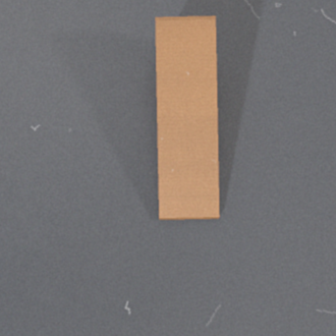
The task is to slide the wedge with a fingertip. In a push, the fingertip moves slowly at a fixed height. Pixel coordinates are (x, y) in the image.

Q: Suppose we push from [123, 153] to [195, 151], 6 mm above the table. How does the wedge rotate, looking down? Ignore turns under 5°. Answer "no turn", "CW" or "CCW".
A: CCW

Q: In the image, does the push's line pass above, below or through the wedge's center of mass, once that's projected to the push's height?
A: Below it

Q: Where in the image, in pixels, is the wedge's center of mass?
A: [186, 99]

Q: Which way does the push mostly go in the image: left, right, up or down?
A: right
